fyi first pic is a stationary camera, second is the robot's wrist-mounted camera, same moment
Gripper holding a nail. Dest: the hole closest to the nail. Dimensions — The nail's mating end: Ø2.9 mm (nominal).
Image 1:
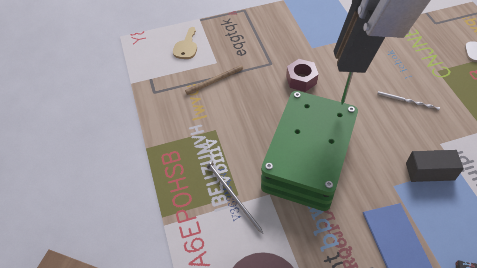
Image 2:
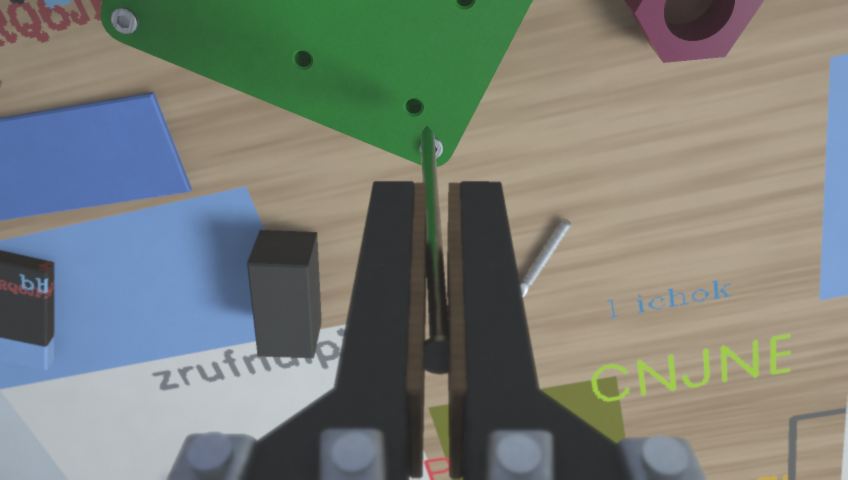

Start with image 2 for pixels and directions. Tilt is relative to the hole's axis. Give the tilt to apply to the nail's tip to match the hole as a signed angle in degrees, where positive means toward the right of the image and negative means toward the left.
+2°

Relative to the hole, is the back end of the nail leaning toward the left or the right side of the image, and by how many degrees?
Toward the right side, 2 degrees

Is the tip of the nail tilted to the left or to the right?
The tip is tilted to the left.

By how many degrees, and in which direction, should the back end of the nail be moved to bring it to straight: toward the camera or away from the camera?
2°, toward the camera

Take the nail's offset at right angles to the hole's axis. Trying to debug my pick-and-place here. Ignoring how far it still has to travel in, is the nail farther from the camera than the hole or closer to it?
Farther

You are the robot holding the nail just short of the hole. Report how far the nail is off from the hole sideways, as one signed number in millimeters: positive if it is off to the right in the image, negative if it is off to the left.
+3.2 mm
